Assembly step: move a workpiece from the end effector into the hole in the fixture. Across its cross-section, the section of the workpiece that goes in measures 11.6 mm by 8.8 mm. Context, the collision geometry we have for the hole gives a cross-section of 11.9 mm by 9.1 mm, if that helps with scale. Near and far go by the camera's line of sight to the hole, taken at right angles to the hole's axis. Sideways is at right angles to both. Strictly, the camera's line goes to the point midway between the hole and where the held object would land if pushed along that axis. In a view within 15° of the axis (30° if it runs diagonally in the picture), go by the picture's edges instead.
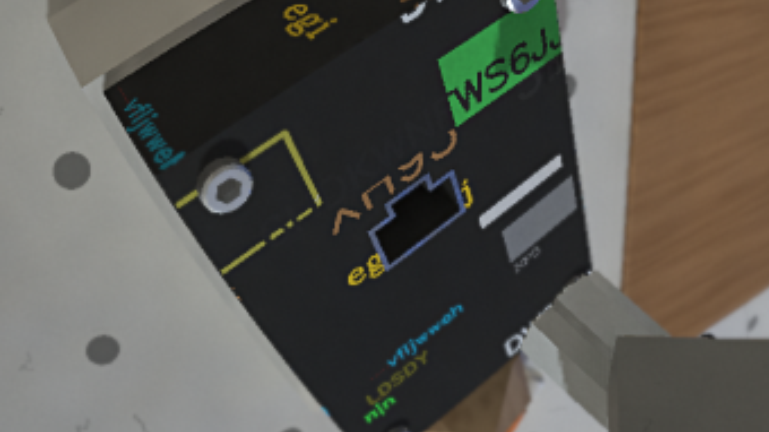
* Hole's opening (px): (419, 221)
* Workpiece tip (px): (557, 308)
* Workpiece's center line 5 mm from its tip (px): (587, 336)
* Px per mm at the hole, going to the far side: 4.9
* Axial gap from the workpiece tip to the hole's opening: 1.9 cm
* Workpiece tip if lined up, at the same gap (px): (517, 308)
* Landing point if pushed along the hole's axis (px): (460, 226)
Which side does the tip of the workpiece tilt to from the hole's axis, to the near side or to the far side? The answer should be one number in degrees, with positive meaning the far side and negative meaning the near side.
-15
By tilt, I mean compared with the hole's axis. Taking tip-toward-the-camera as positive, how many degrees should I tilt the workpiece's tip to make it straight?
-15 degrees
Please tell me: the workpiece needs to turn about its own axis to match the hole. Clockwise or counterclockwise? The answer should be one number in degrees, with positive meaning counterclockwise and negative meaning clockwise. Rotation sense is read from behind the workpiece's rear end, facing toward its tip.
14
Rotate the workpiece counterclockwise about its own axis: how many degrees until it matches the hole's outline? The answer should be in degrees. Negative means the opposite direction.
14
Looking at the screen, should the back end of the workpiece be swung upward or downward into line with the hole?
upward
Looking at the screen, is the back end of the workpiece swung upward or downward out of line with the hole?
downward
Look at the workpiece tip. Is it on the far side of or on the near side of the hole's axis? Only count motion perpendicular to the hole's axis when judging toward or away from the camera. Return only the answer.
Far side
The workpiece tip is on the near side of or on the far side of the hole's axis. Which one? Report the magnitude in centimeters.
0.7 cm to the far side
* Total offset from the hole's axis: 0.8 cm
